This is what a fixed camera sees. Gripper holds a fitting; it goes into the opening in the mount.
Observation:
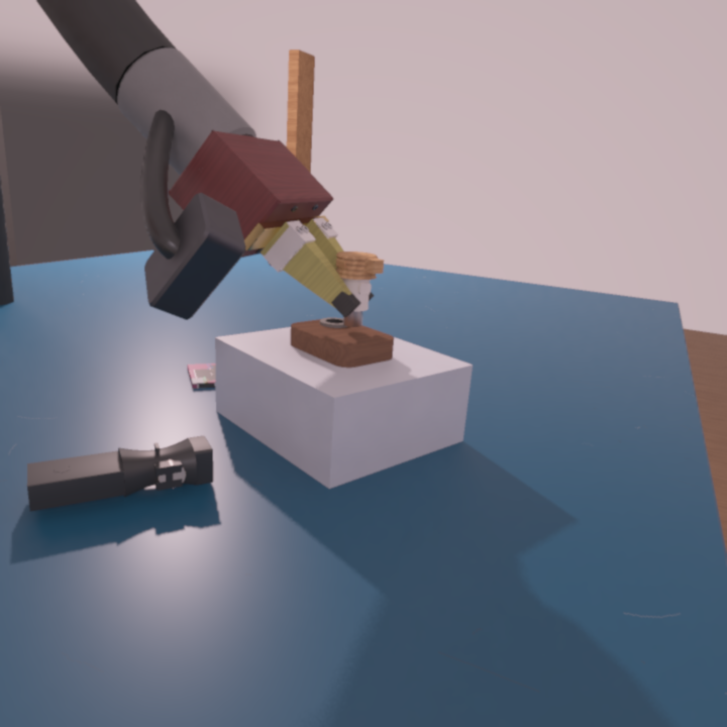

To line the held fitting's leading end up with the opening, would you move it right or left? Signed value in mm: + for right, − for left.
-12.5
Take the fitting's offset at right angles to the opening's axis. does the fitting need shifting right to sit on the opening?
no
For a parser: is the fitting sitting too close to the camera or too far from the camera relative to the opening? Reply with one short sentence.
It is too close to the camera.
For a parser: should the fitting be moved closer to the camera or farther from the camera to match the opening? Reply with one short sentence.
It should be moved farther from the camera.
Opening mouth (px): x=334, y=321
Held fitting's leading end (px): x=352, y=324
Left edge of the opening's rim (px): x=325, y=320
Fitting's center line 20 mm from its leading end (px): x=354, y=295
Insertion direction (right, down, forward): [-0.07, 0.95, 0.30]
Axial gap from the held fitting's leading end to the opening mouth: 2.2 mm
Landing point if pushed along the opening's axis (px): x=352, y=327
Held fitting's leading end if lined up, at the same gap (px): x=335, y=318
